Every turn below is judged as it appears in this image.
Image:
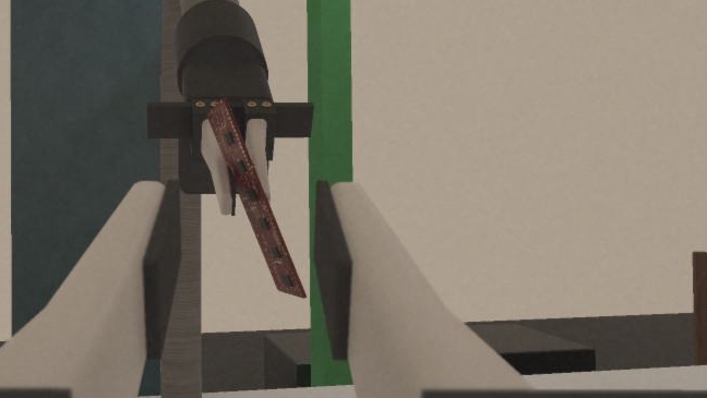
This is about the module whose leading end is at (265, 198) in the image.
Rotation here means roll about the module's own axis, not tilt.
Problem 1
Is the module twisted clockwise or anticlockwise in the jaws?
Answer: anticlockwise
